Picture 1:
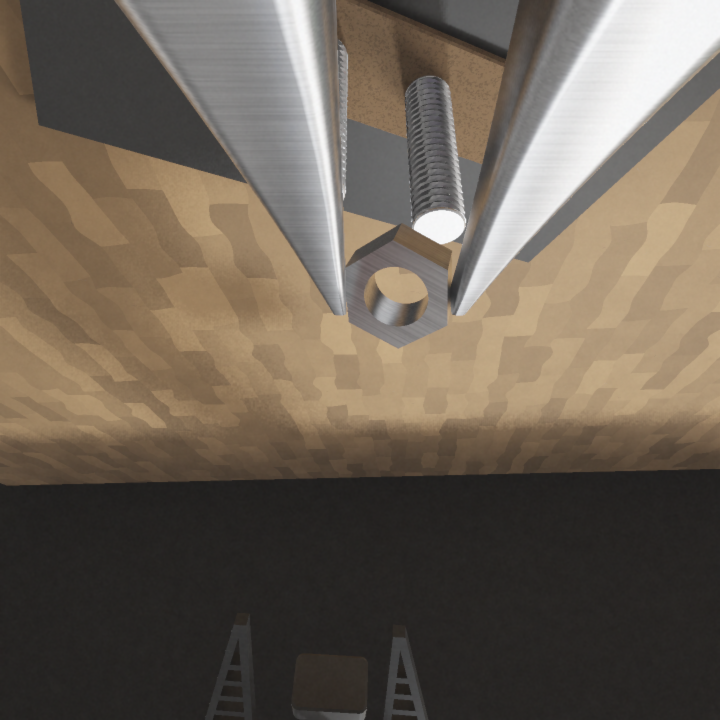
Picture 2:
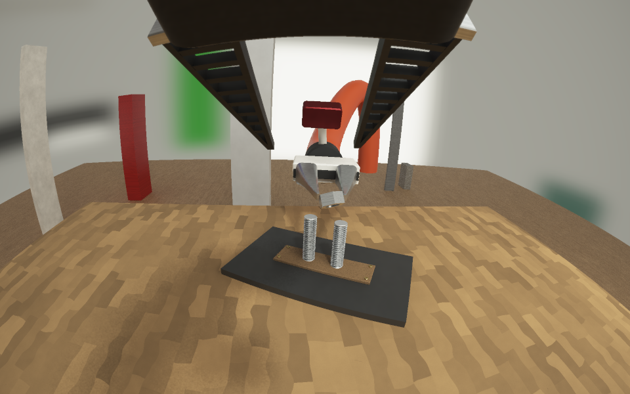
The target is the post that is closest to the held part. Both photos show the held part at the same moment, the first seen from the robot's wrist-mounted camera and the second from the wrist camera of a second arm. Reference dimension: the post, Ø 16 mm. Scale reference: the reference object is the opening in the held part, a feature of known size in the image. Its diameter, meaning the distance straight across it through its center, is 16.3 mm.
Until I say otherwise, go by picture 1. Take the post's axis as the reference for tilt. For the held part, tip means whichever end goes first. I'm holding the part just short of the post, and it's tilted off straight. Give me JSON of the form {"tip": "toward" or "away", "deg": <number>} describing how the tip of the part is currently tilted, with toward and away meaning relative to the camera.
{"tip": "away", "deg": 32}
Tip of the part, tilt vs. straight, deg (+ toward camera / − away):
-32°
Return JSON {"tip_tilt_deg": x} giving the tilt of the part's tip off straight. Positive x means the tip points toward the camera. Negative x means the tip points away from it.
{"tip_tilt_deg": -32}
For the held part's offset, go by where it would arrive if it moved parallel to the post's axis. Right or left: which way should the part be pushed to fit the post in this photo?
It should be pushed to the right.
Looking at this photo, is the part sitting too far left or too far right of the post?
It's sitting too far left.
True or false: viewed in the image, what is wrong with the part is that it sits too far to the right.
False
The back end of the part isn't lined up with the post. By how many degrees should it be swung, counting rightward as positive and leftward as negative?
+9°
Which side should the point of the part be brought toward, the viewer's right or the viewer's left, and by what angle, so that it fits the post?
The viewer's left, 9°
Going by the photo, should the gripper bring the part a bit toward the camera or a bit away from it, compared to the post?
A bit away from the camera, 4 mm.
